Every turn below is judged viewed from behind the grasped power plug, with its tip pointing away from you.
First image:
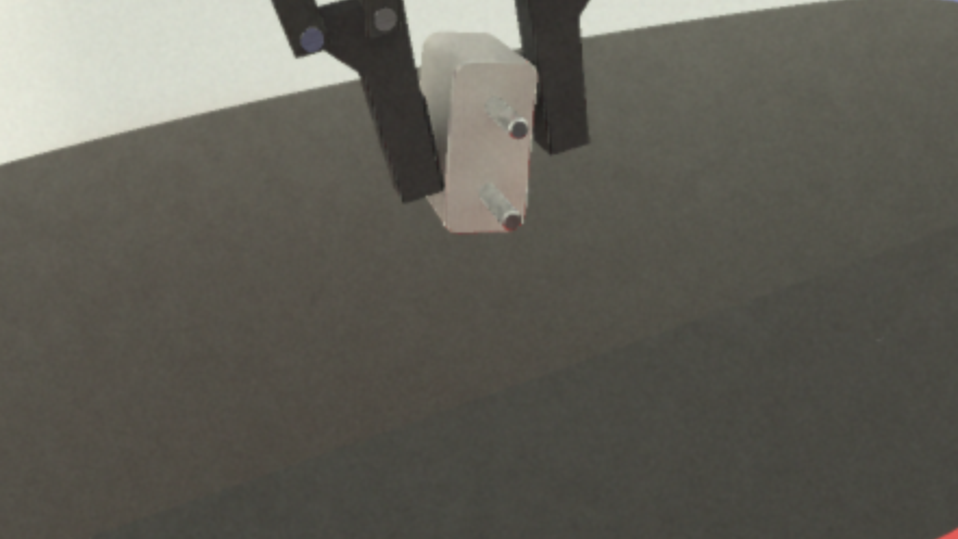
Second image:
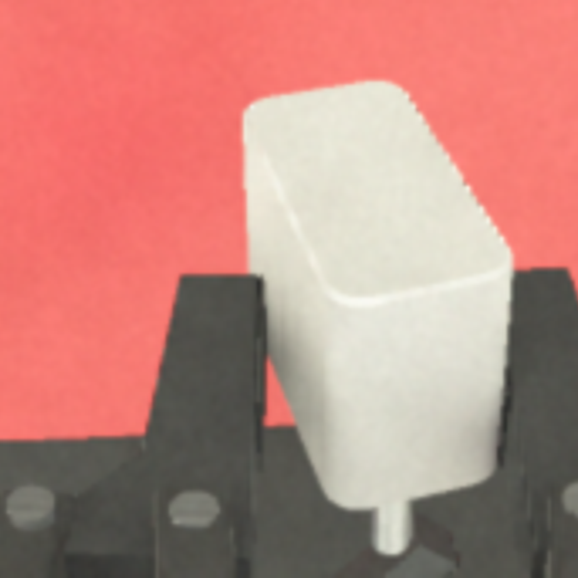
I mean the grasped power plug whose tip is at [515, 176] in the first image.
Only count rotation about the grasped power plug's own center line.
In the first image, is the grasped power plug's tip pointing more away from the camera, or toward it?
toward
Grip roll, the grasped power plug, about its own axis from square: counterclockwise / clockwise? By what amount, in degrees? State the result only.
counterclockwise, 16°
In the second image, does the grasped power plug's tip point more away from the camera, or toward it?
away
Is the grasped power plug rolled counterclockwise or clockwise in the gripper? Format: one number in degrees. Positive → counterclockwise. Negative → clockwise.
16
